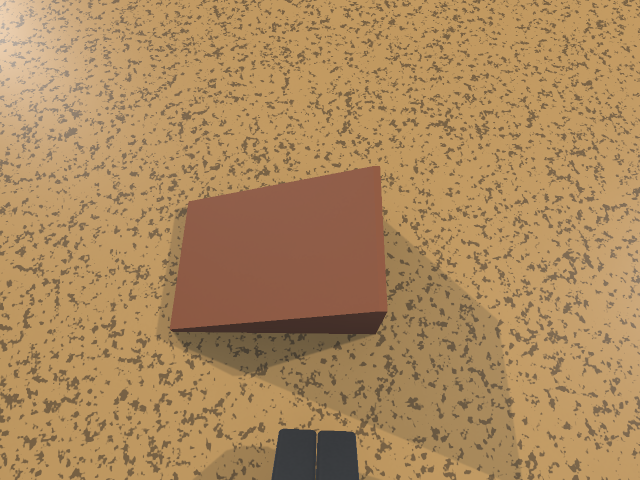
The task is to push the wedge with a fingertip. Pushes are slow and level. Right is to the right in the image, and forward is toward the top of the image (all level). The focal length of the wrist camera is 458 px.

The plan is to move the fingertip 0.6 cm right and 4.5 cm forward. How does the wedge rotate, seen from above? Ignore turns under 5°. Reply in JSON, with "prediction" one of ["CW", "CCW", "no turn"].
{"prediction": "CCW"}
